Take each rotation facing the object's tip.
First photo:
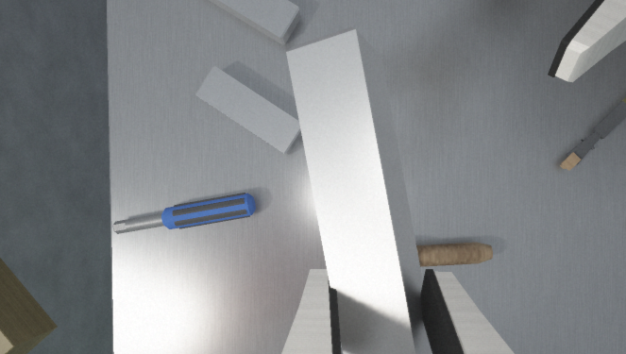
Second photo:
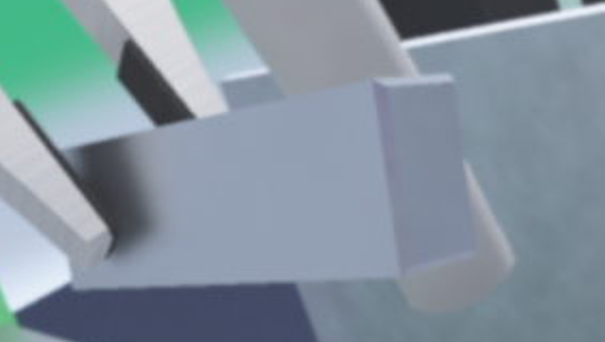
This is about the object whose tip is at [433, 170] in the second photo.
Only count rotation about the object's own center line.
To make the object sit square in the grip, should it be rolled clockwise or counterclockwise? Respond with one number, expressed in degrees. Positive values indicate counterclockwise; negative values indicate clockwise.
22
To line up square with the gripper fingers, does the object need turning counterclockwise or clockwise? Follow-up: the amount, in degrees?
counterclockwise, 22°
